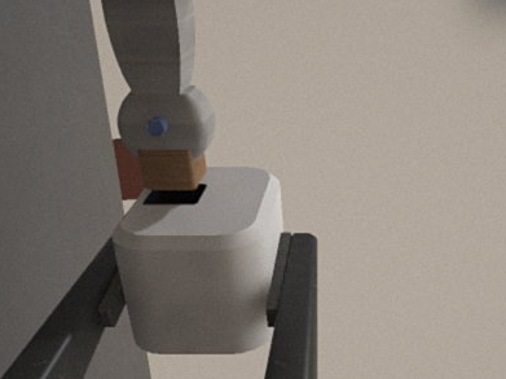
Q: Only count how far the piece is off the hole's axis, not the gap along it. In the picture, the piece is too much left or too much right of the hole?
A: Too much right
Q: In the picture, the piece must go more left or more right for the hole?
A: More left
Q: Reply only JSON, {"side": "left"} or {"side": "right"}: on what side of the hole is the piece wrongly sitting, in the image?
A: {"side": "right"}
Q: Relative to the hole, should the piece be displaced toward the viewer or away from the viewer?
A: Toward the viewer
